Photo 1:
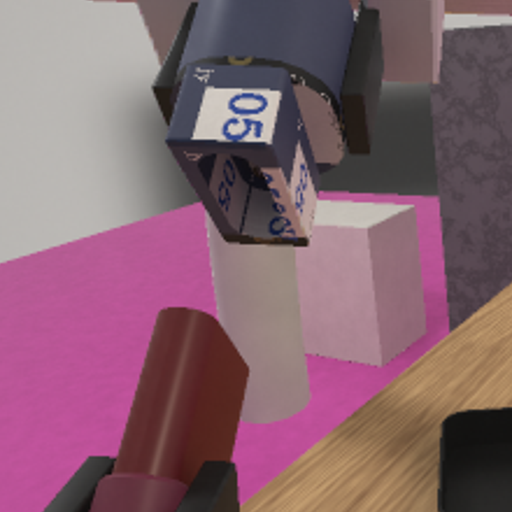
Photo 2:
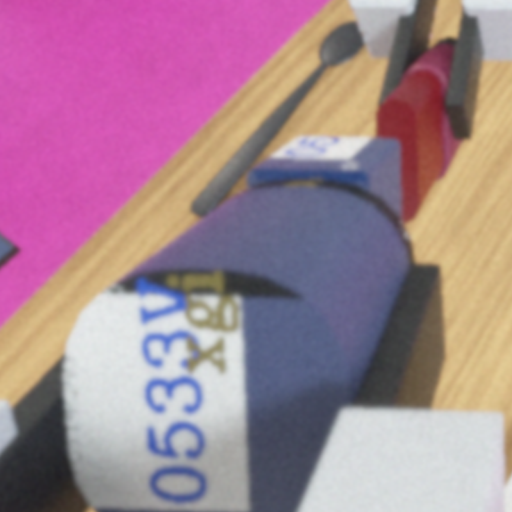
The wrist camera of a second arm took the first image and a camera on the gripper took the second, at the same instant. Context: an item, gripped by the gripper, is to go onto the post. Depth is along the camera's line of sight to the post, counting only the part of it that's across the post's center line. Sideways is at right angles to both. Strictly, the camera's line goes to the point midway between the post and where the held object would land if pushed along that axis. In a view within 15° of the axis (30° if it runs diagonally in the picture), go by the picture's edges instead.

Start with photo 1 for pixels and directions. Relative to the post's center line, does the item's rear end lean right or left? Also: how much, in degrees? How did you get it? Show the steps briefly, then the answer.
Leading end at [245, 200]
30 mm back along its center line: [276, 60]
If it were straight, that would be at [277, 66]
The difference has a component of 2.5 px left
At about 5.67 px/mm, that's 2.5 / 5.67 = 0.4 mm
Its rear end leans asin(0.4 / 30) = 1° that way, so its leading end points right
=> 1° left
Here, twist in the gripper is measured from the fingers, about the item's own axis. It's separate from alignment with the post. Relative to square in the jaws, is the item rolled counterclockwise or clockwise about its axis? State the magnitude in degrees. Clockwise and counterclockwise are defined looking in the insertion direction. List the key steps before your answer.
Across its leading end, its midline runs from [197, 198] to [293, 202]
Square in the fingers, that would run from [197, 198] to [293, 202]
So it's rolled about 0°
=> 0°
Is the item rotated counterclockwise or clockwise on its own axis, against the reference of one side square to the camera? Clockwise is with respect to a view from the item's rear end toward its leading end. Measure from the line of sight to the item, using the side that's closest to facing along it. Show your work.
Across its leading end, its midline runs from [197, 198] to [293, 202]
Square to the camera, that would run from [195, 189] to [293, 210]
So it's rolled about 20° clockwise
=> clockwise
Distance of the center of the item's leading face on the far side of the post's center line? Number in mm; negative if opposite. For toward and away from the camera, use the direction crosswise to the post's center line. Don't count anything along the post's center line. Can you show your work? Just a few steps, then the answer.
Photo 1: leading end at [245, 200], post at [207, 344]
Photo 2: leading end at [350, 242], post at [397, 162]
Let g be the gap along the axis, d the offset away from photo 1's camera, and s the offset to the right in photo 1
s ≈ 0.5 mm
In photo 1 it looks 23.9 mm out along the axis: 0.93 g - 0.35 d = 23.9
In photo 2 it looks 1.3 mm across the axis (right is positive): 0.83 d - 0.55 s = 1.3
Solving: g = 26.4 mm, d = 1.9 mm
=> 1.9
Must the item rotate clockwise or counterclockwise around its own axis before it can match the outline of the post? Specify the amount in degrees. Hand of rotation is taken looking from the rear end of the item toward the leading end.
0°
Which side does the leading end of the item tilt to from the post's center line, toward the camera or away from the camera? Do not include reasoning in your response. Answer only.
away
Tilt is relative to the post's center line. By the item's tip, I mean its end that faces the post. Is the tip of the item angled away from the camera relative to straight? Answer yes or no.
yes
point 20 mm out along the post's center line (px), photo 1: [235, 226]
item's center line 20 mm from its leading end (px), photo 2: [292, 313]
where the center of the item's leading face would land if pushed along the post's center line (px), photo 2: [398, 172]
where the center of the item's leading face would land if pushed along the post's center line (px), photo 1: [209, 350]
